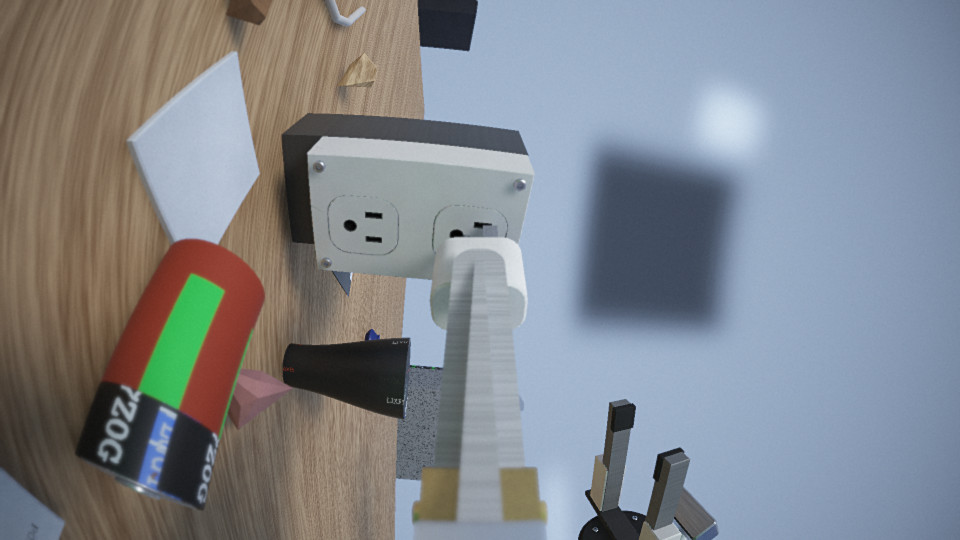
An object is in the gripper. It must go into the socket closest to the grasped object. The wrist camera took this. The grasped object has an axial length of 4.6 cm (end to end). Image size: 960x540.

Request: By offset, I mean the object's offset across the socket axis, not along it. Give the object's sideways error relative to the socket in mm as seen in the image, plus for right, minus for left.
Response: +4 mm

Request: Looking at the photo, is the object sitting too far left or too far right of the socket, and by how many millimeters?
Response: Too far right, 4 mm

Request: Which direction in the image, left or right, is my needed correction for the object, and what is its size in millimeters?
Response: Left, 4 mm

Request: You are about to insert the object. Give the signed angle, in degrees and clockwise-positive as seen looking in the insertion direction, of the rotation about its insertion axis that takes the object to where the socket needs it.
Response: +8°

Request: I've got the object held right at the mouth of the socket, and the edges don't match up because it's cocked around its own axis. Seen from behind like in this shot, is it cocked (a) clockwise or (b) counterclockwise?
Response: b

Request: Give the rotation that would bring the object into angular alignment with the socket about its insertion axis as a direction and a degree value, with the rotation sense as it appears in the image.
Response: clockwise 8 deg

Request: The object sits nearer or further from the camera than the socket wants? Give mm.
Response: Further, 1 mm.

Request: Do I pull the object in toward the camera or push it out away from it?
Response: Pull it in toward the camera, 1 mm.
